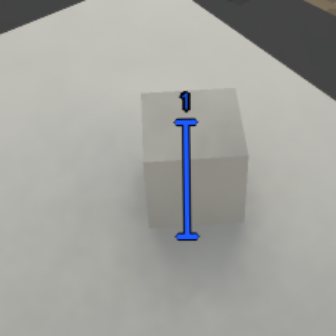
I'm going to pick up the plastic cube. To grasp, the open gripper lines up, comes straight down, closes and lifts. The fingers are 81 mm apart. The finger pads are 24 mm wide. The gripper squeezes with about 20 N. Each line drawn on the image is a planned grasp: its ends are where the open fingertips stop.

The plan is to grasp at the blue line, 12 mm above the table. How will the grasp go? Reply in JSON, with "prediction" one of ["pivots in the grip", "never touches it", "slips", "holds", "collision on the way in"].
{"prediction": "holds"}
